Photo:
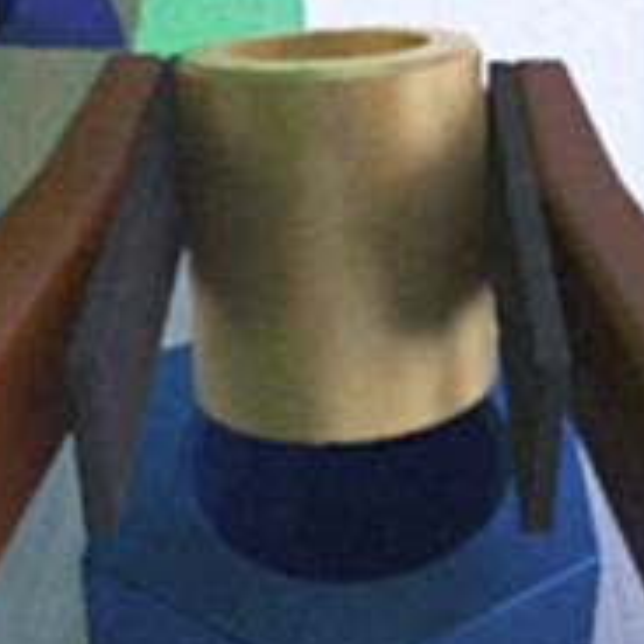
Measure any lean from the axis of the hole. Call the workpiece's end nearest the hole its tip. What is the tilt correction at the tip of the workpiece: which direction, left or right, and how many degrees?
Left, 3°

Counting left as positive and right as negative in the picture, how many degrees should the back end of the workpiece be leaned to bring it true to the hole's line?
-3°

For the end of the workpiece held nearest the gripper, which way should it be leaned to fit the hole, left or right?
right

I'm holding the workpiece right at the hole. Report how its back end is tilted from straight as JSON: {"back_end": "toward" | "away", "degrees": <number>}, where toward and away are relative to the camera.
{"back_end": "away", "degrees": 16}
